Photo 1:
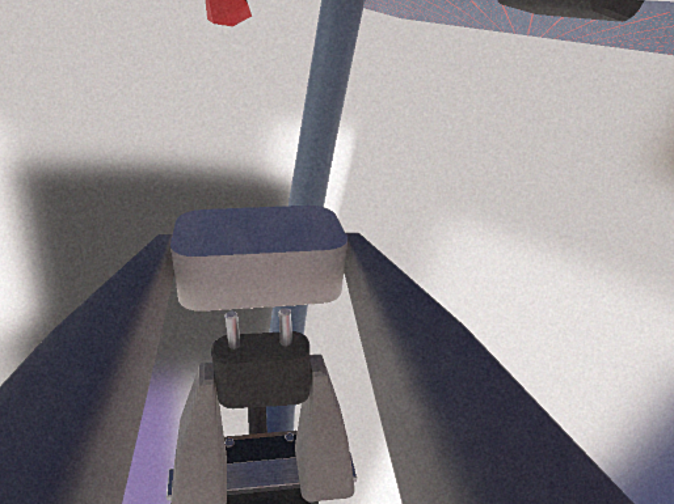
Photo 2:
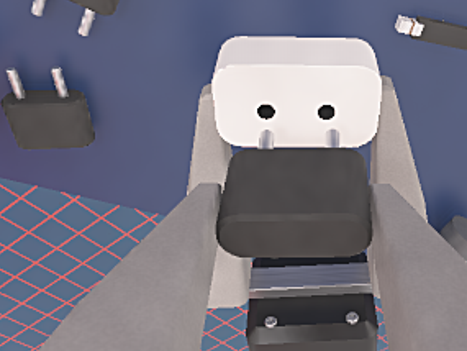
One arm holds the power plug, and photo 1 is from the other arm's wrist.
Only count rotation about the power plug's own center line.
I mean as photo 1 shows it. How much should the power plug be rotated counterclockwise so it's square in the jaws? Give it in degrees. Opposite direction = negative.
3
